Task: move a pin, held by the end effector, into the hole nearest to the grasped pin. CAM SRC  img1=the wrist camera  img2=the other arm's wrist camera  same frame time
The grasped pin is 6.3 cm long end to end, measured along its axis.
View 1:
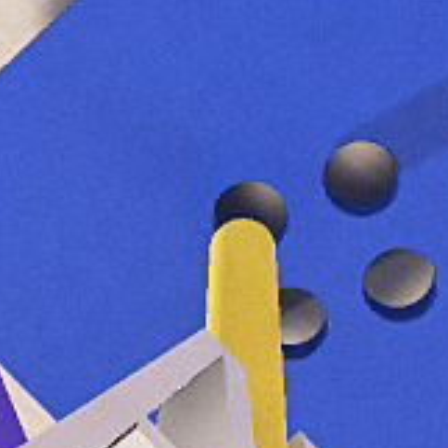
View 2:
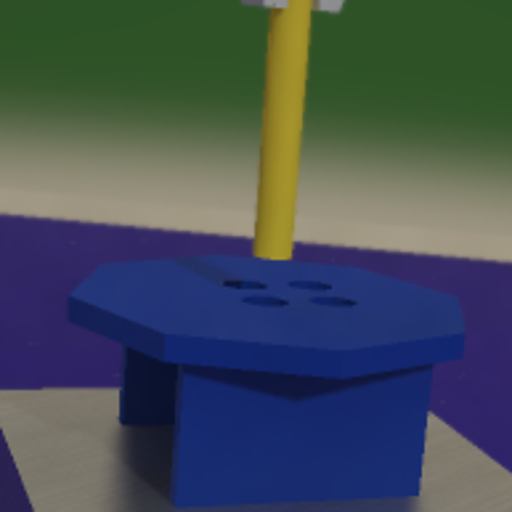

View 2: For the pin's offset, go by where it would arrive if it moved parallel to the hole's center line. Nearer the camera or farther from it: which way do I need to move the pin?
Farther from it.
